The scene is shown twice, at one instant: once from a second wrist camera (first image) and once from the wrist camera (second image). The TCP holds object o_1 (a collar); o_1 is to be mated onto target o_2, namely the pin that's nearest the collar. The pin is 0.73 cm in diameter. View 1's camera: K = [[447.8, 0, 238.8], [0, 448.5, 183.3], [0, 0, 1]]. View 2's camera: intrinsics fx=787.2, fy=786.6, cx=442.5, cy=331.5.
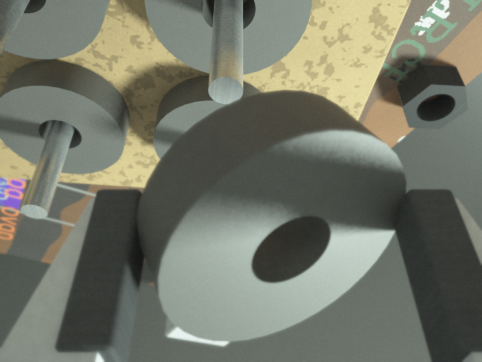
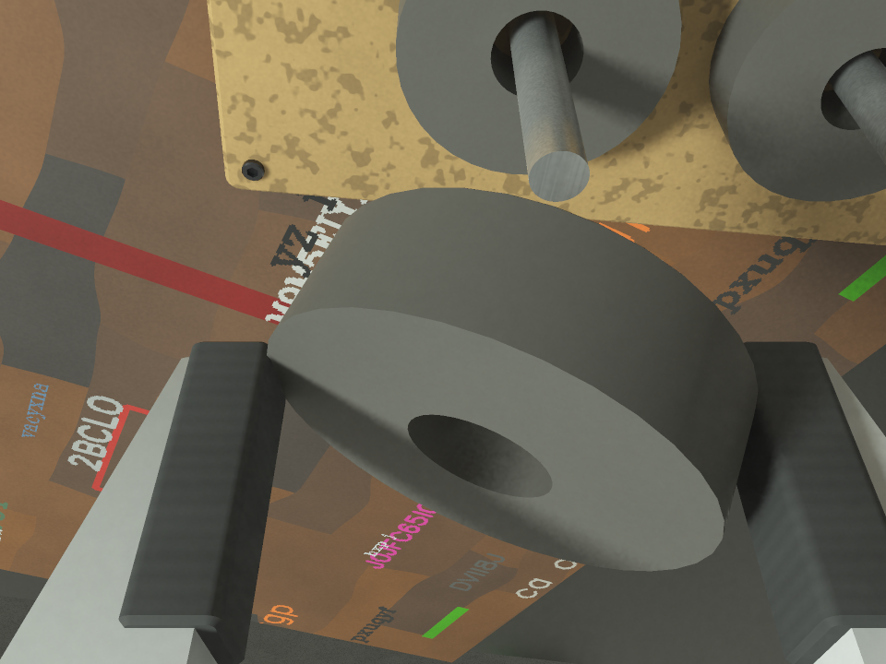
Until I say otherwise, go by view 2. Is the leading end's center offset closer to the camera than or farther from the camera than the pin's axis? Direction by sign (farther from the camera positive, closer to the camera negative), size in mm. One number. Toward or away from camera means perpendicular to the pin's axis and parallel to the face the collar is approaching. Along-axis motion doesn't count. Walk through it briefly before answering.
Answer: View 2: leading end at (527, 346), pin at (559, 177)
View 1: leading end at (257, 201), pin at (225, 90)
Let g be the gap along the axis, d the offset away from view 2's camera, and s the offset to the right in view 2
s ≈ -5.9 mm
In view 2 it looks 14.9 mm out along the axis: 0.58 g + 0.81 d + 0.04 s = 14.9
In view 1 it looks 18.4 mm out along the axis: 0.65 g - 0.73 d + 0.19 s = 18.4
Solving: g = 28.3 mm, d = -1.6 mm
Answer: -1.6

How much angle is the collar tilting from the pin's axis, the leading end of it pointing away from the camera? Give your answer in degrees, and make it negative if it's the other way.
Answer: -8

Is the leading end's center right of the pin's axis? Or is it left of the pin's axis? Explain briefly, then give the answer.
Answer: Leading end at (527, 346), pin at (559, 177)
Gap along the axis ≈ 28.2 mm
Pushed straight on, it lands at (509, 175)
Its miss has a component of 49.2 px left
Scale that way ≈ 8.4 px/mm
Offset = 49.2 / 8.4 = 5.9 mm
Answer: left

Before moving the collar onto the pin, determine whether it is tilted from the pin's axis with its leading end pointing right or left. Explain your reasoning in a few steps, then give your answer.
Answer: Leading end at (527, 346)
10 mm back along its center line: (488, 435)
If it were straight, that would be at (536, 430)
The difference has a component of 49.7 px left
At about 11.38 px/mm, that's 49.7 / 11.38 = 4.4 mm
Its tail end leans asin(4.4 / 10) = 26° that way, so its leading end points right
Answer: right

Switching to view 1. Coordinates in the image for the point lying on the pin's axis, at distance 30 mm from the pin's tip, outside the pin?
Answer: (221, 209)

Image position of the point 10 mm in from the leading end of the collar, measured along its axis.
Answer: (284, 240)

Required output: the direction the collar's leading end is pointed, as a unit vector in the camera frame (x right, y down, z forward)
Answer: [-0.40, -0.58, 0.71]

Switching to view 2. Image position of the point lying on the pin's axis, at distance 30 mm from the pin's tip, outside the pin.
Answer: (593, 362)

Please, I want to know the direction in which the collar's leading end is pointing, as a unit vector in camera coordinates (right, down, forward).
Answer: [0.40, -0.79, 0.47]

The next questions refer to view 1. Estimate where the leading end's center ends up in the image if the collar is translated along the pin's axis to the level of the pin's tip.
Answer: (254, 92)
